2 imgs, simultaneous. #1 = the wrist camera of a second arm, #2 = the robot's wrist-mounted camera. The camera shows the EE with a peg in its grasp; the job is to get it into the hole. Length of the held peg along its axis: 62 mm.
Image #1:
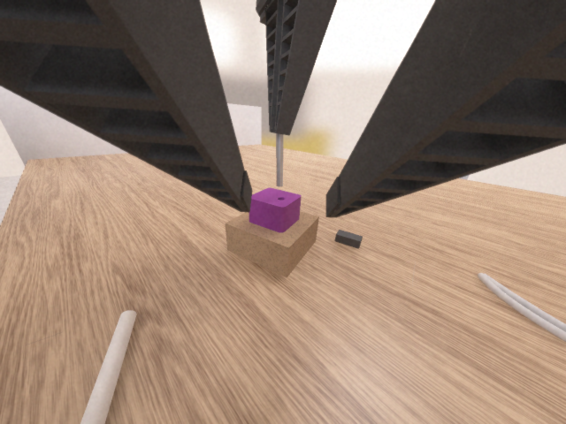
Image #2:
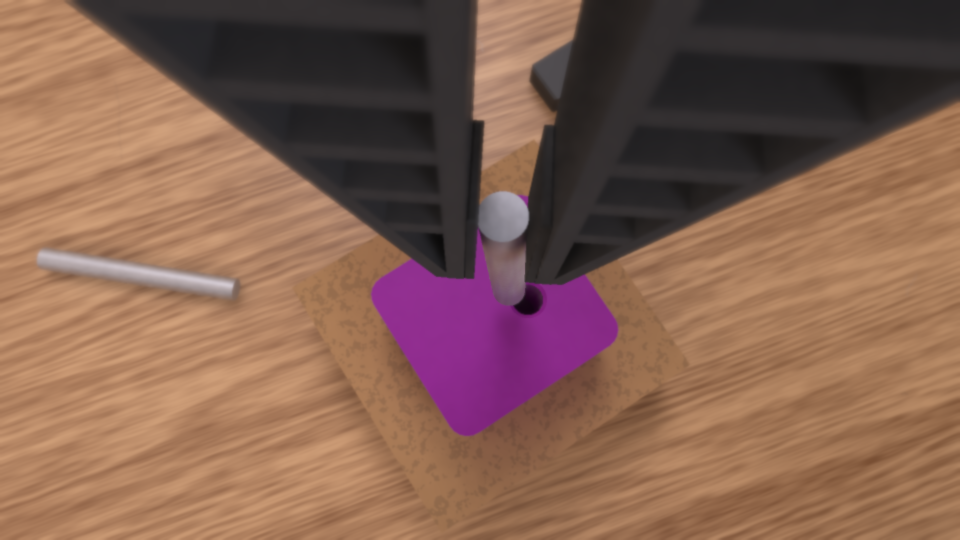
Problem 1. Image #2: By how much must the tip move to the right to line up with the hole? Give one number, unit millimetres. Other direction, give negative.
5.2

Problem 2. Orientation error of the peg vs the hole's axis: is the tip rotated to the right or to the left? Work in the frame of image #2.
right

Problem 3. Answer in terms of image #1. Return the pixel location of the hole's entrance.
(281, 198)

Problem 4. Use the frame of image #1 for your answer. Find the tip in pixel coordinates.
(279, 185)

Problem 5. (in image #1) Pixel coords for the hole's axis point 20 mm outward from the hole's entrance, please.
(281, 180)

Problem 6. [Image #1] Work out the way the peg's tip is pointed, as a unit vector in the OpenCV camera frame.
[-0.01, 0.93, 0.37]

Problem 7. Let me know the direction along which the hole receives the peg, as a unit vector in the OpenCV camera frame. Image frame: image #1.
[-0.05, 0.90, 0.43]

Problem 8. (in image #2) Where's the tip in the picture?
(508, 289)

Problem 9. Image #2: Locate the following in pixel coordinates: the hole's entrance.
(527, 299)

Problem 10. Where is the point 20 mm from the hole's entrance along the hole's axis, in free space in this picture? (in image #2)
(536, 284)

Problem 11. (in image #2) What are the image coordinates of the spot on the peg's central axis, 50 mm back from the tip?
(504, 236)

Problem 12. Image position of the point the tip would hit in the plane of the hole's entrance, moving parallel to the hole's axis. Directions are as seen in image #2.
(505, 298)

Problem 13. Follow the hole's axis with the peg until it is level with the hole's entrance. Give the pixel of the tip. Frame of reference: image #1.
(279, 196)

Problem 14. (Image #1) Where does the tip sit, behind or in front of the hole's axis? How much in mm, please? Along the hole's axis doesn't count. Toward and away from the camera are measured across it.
behind, 4.8 mm
